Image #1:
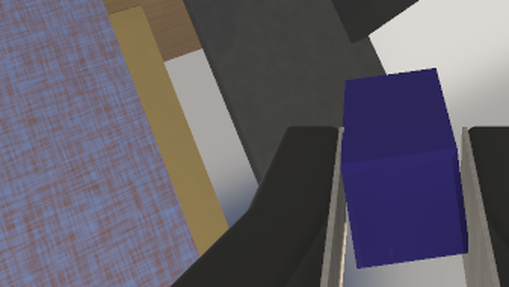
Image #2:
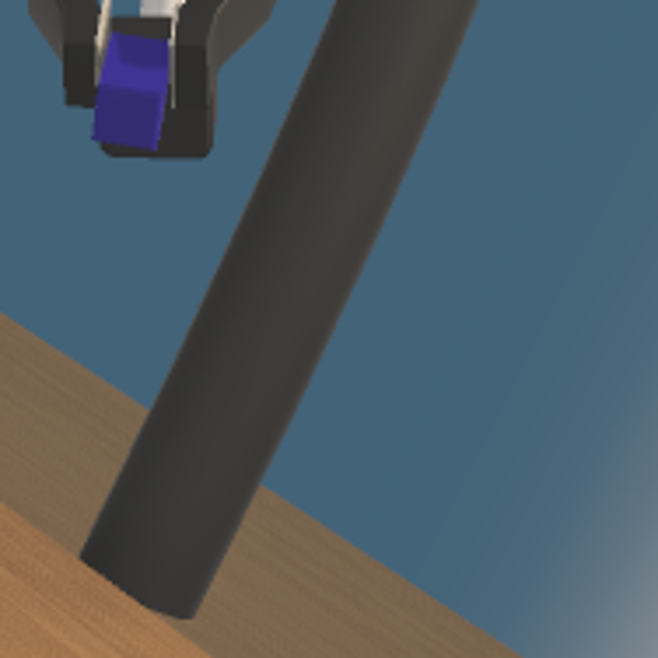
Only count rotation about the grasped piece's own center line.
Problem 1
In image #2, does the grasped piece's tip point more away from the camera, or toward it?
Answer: Toward

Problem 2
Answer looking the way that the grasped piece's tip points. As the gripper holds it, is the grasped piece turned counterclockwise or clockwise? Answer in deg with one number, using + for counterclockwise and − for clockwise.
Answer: 8

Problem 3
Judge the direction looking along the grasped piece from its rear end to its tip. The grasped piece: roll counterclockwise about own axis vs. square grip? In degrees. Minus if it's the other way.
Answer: 8

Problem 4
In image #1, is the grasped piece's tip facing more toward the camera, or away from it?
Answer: Away

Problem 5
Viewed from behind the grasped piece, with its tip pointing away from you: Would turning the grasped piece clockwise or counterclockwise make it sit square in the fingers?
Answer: Clockwise
